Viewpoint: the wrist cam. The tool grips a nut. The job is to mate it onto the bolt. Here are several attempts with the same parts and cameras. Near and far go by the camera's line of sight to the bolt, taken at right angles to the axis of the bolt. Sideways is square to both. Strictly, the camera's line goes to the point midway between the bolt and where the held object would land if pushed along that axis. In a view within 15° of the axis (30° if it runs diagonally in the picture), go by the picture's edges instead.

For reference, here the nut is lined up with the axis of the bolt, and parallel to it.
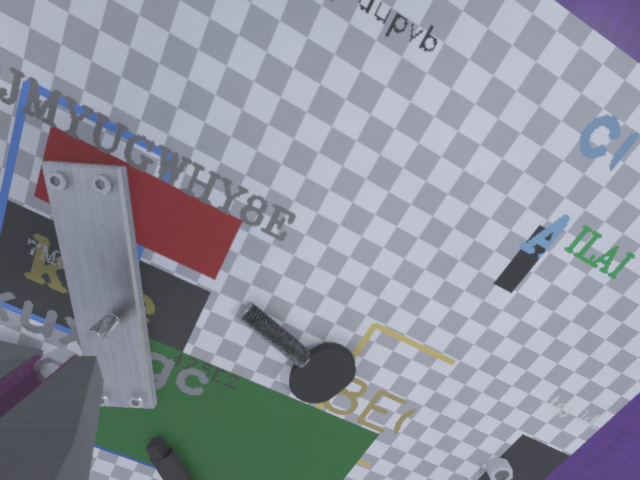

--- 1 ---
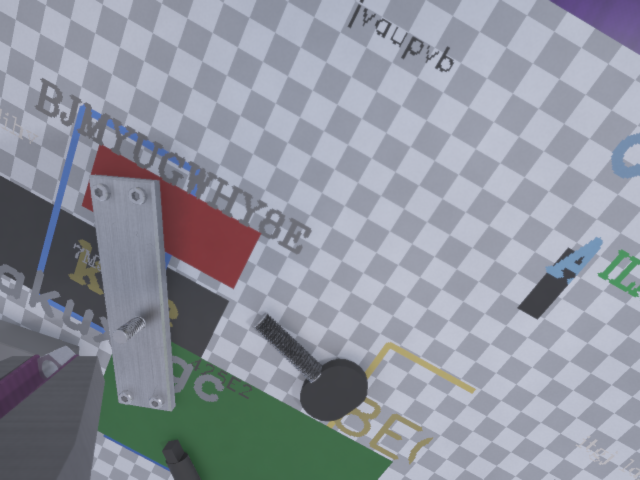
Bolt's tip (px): (119,337)
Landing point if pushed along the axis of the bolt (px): (115,328)

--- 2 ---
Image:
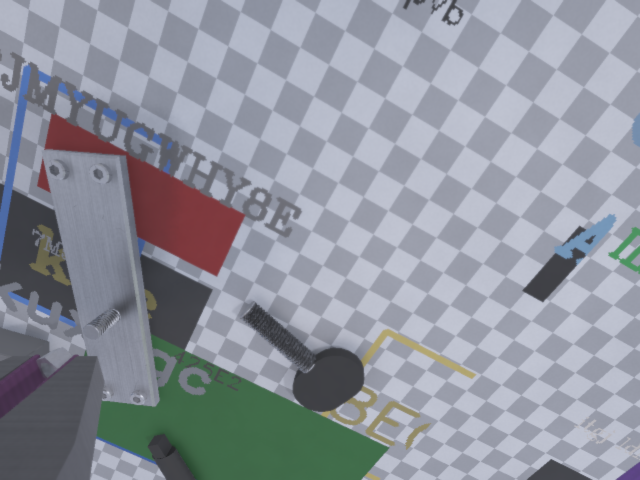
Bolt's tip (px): (90,332)
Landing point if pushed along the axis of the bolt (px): (92,341)

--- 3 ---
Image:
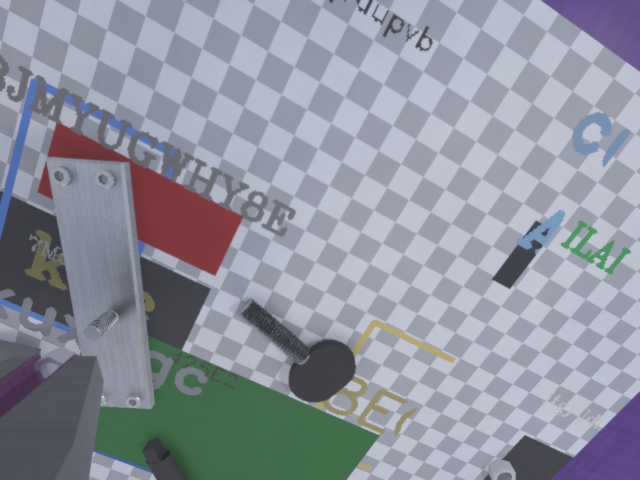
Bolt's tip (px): (91,333)
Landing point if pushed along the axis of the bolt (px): (92,338)

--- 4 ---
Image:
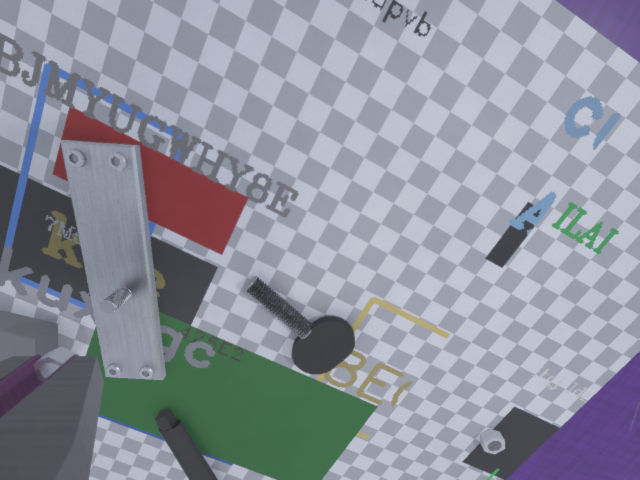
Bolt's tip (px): (107,307)
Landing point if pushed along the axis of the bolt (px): (110,322)

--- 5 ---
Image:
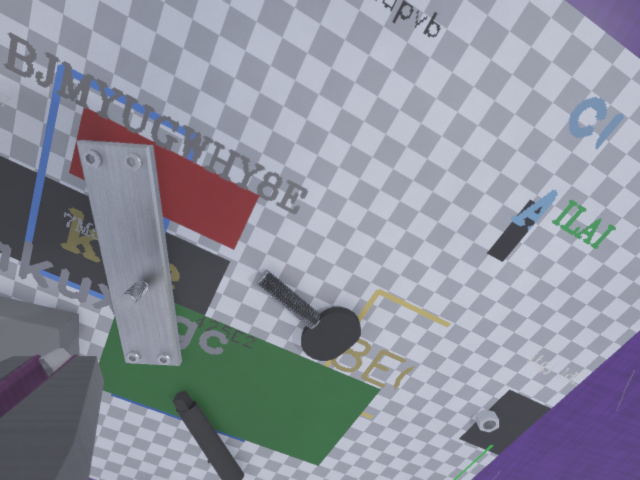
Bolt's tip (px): (127,300)
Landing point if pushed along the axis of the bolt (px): (123,308)

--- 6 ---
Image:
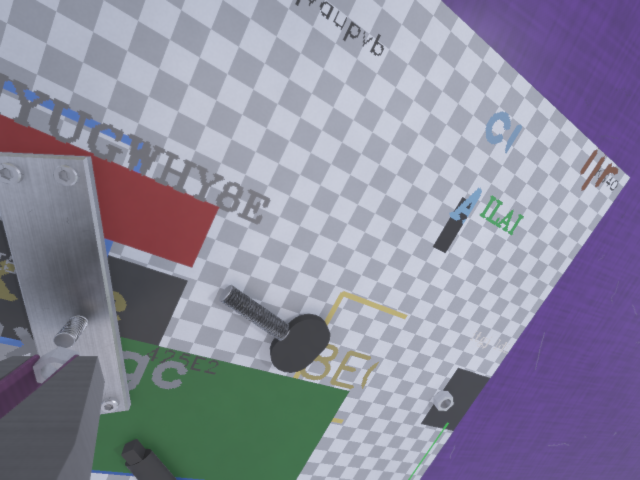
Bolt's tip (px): (64,340)
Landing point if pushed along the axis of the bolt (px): (73,347)

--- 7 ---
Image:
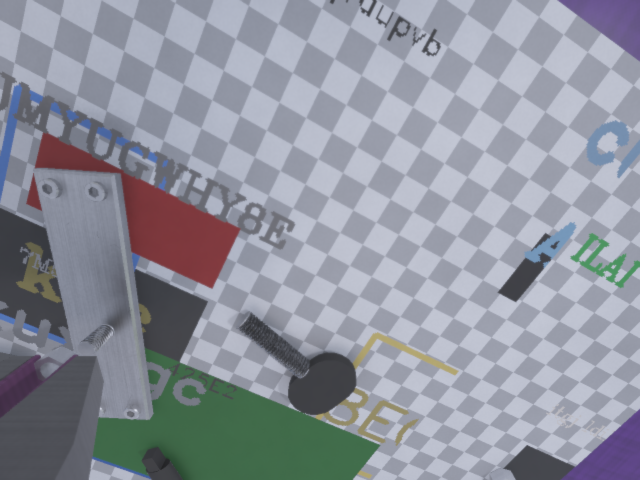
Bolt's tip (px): (85,349)
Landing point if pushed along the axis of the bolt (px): (84,344)
